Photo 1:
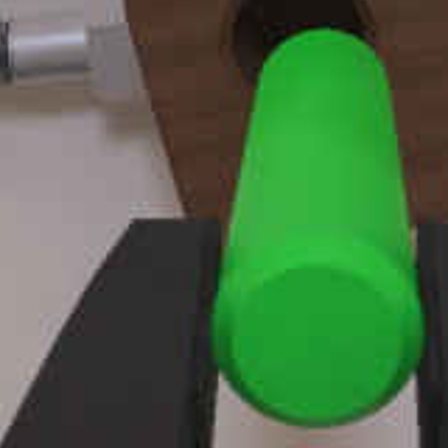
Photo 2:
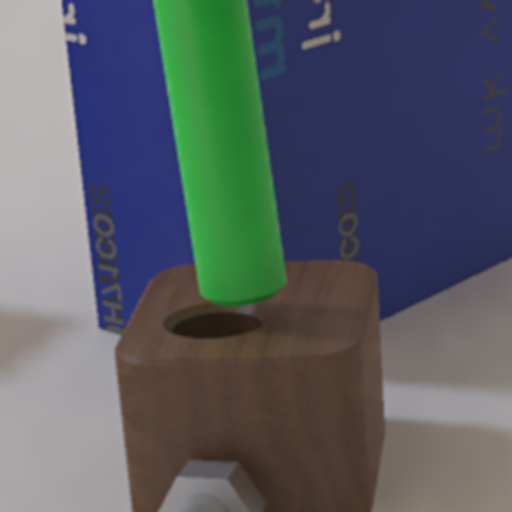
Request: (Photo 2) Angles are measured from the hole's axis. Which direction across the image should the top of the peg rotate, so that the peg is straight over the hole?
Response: Right

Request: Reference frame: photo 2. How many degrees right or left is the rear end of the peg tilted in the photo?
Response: 4° left.

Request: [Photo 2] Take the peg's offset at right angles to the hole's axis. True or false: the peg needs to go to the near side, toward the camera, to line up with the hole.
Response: True

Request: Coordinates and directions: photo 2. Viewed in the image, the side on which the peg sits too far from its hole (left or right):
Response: Right
